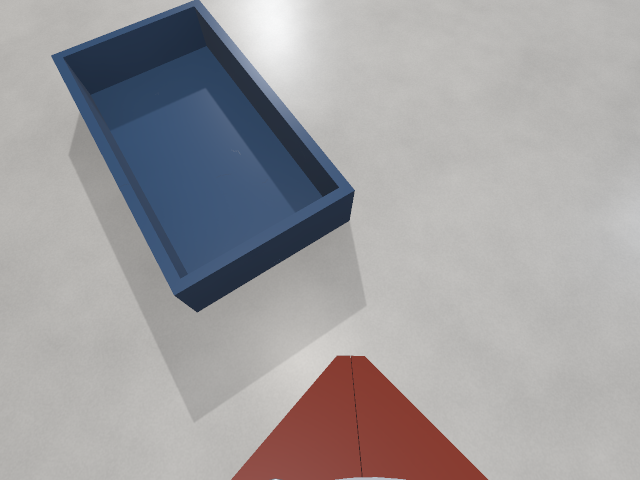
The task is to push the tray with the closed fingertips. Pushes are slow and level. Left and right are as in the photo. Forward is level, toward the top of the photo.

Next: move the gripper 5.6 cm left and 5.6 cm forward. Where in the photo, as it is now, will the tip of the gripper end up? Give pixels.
(197, 207)

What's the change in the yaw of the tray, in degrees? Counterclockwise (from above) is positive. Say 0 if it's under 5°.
-11
